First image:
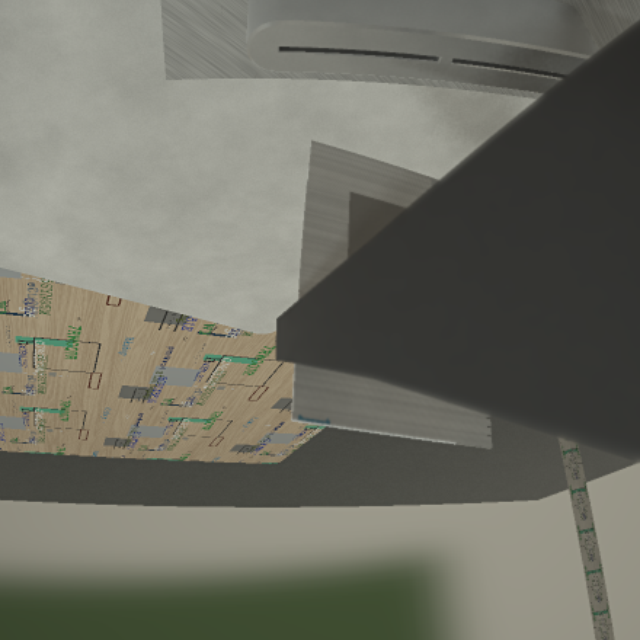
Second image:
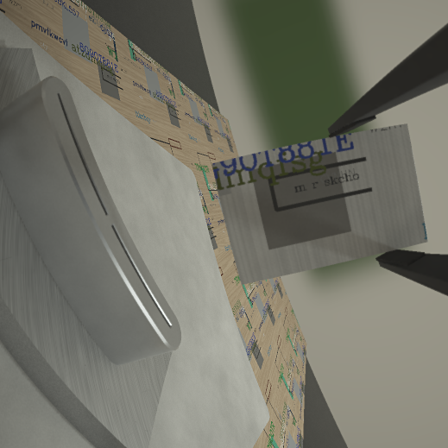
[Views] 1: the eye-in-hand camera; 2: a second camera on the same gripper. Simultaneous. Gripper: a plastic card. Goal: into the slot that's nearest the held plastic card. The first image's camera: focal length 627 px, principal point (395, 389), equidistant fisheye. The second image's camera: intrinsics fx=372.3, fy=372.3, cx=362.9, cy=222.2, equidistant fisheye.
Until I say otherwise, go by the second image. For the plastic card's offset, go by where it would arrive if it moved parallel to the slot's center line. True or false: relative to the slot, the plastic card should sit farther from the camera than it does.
False

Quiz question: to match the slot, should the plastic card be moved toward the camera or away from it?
Toward it

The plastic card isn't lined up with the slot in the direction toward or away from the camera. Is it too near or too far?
Too far

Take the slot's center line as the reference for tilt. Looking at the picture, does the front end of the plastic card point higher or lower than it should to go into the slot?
higher

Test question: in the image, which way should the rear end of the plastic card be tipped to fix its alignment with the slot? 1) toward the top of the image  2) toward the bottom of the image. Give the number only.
1

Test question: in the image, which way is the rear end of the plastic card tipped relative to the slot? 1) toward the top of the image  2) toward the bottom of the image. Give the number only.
2

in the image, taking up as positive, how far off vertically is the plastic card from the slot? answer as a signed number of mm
+9.6 mm

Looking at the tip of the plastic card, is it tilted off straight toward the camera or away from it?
Toward

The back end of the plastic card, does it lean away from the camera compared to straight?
Yes

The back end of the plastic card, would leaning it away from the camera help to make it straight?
No
